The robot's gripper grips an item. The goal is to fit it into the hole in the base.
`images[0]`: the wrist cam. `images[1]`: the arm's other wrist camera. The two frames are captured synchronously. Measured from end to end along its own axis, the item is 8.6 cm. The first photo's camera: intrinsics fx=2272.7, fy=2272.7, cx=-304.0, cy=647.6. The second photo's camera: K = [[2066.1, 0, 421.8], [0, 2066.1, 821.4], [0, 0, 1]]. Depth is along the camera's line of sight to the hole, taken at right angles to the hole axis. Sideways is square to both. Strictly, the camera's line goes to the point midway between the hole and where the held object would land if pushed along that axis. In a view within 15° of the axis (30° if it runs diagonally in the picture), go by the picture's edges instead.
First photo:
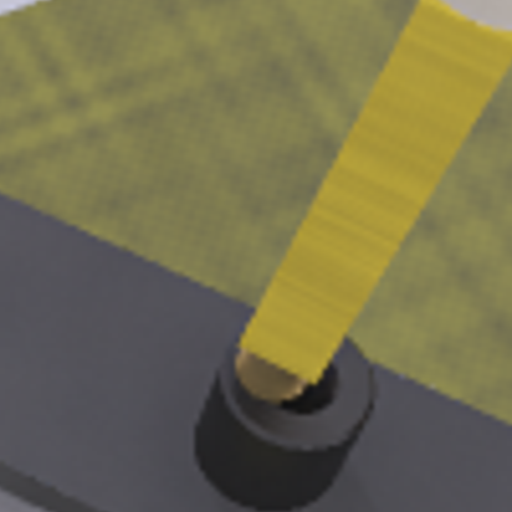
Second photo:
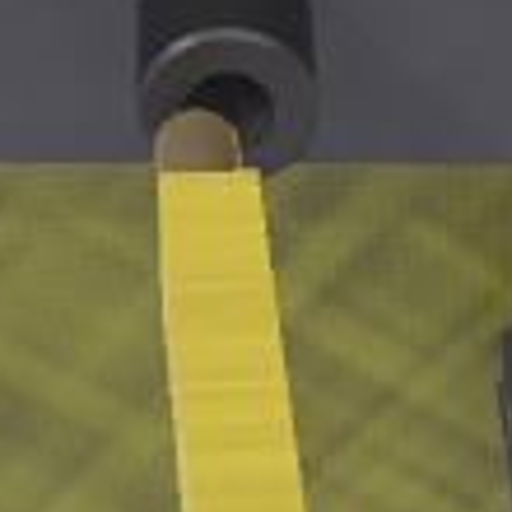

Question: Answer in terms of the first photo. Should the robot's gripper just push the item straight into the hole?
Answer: No. Swing the item's tail end 3° to the left and 2° further from the camera, pivoting on its leading end. Move the item 2.1 mm to the right and 1.1 mm further from the camera. Then guide it straight in.
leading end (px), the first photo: (271, 370)
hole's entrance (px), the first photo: (299, 379)
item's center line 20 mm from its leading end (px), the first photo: (357, 217)
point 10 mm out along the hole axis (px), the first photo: (336, 301)
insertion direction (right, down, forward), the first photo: [-0.01, 0.42, 0.91]
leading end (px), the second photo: (197, 143)
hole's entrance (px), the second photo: (229, 113)
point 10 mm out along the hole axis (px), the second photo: (234, 219)
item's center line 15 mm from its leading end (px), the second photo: (217, 315)
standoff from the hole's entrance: 1.3 mm
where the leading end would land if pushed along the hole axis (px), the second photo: (196, 130)
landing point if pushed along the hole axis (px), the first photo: (266, 380)
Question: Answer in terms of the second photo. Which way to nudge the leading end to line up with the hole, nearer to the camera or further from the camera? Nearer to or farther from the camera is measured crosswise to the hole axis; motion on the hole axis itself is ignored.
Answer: nearer
